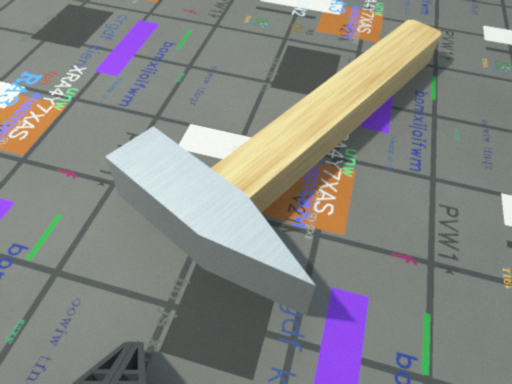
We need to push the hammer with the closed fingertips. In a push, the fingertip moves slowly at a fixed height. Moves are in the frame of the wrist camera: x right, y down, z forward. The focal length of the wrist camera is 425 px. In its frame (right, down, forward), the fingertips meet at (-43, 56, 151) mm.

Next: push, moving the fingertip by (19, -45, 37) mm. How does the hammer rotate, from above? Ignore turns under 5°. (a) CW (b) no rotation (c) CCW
b

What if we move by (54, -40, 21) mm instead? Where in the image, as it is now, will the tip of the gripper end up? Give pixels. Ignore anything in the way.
(283, 233)
